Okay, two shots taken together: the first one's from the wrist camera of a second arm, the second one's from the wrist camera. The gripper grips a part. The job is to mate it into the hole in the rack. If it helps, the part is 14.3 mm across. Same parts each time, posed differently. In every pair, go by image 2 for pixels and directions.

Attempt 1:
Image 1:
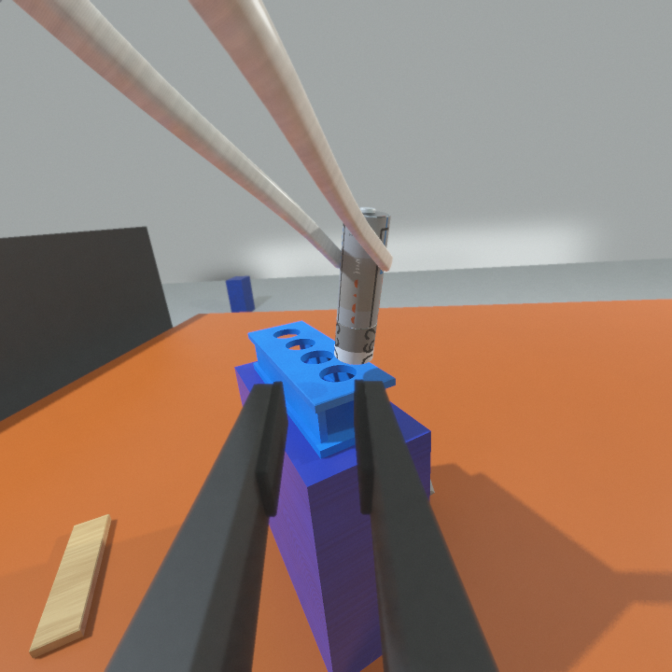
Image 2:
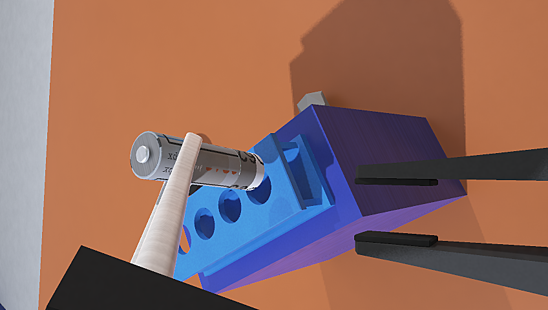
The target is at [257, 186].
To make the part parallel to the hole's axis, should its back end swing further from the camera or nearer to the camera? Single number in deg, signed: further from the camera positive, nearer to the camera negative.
7
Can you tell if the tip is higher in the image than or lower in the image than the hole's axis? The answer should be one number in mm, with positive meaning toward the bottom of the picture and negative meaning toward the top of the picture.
-6
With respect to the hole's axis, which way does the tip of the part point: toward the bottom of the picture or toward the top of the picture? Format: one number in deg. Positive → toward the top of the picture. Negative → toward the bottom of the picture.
-7
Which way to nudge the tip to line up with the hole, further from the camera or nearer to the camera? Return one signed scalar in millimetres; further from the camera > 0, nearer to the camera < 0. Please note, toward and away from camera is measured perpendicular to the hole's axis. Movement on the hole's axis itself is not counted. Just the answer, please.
6
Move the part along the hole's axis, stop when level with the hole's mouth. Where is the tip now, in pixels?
[267, 170]

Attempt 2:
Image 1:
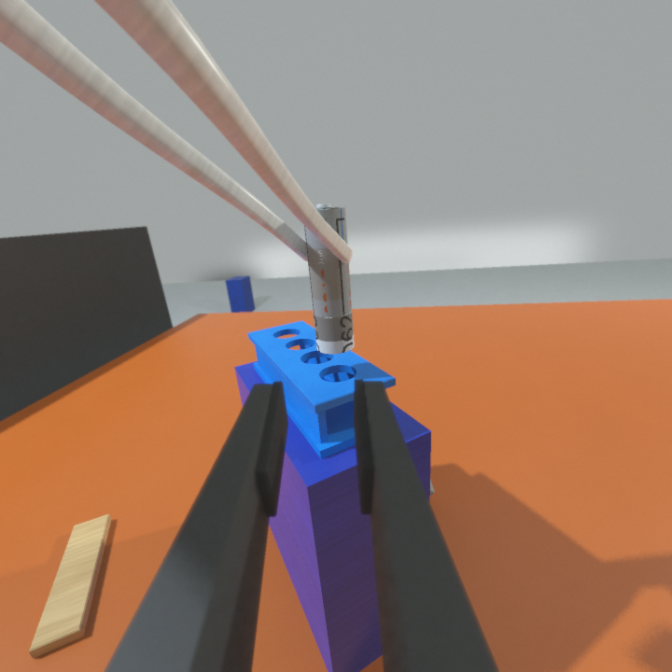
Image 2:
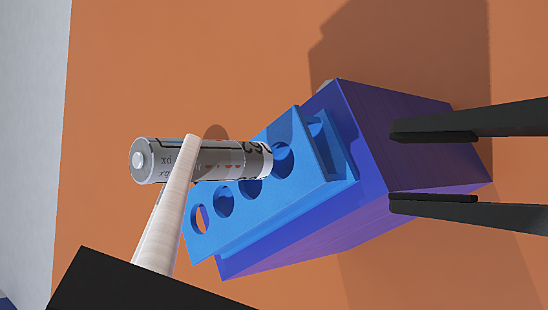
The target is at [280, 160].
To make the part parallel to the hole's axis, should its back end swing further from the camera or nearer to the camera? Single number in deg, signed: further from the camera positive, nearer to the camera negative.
0
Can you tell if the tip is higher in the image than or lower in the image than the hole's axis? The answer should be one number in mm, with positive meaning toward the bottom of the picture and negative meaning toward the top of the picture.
0
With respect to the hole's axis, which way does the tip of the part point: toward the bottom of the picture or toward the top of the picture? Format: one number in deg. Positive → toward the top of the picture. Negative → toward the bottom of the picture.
0
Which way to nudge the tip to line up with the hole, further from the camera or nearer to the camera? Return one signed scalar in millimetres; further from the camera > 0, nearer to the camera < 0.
0
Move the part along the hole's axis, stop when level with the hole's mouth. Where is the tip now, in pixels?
[280, 160]

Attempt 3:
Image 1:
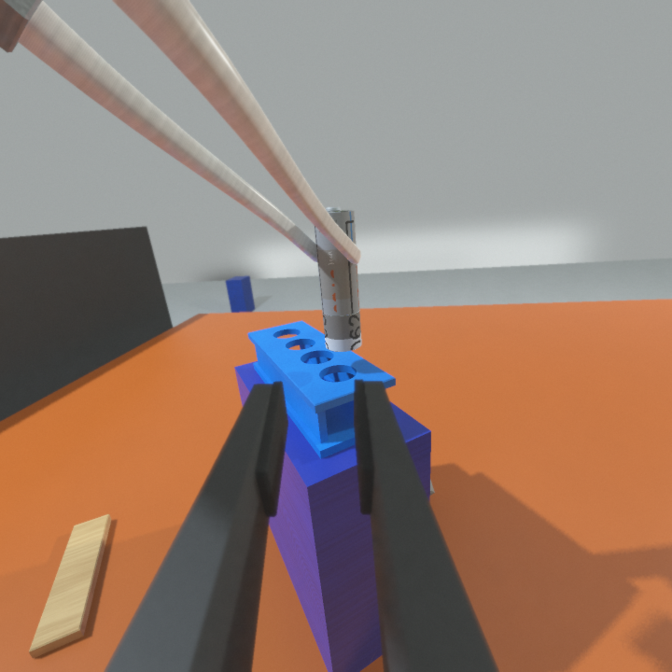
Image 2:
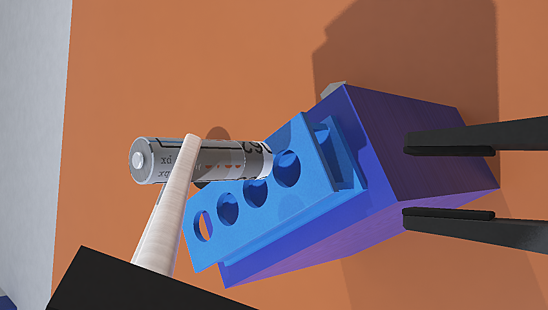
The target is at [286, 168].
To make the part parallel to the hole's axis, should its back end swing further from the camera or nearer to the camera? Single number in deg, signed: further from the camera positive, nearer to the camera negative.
0
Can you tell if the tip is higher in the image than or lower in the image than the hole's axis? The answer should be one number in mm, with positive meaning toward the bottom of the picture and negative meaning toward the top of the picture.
-3
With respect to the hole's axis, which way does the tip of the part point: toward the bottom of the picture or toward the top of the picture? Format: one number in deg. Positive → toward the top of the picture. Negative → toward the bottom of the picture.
0
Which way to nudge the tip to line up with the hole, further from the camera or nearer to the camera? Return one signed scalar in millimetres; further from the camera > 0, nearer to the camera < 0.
-4
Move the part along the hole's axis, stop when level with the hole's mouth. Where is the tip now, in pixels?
[278, 160]

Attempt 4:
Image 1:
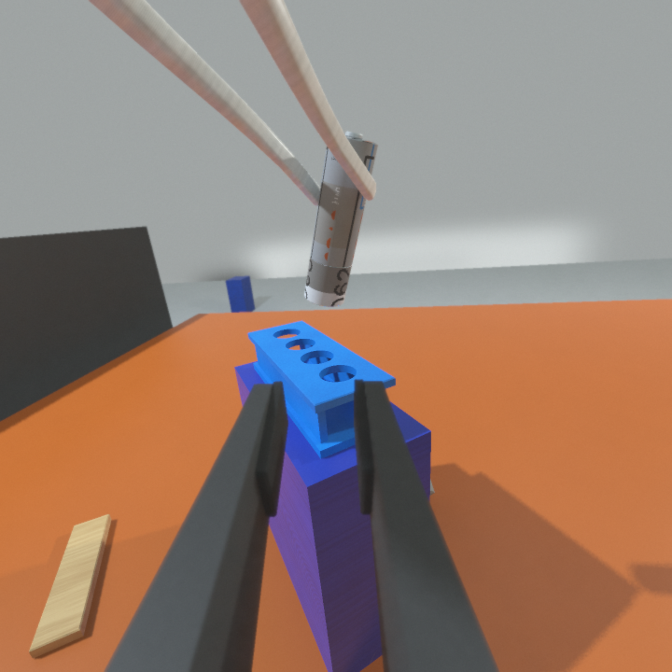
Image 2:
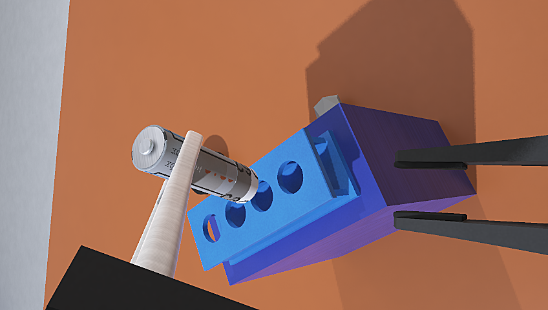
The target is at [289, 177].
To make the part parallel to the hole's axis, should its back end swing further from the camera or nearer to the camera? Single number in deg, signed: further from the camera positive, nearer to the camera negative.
11
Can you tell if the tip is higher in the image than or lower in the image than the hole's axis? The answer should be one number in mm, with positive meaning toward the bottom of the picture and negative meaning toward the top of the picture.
3
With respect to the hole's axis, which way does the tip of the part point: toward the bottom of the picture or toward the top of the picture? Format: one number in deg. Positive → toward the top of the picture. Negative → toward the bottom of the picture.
-14
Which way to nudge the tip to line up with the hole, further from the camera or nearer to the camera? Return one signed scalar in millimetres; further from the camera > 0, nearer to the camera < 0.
3
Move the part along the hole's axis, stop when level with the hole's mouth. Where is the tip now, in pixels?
[294, 183]
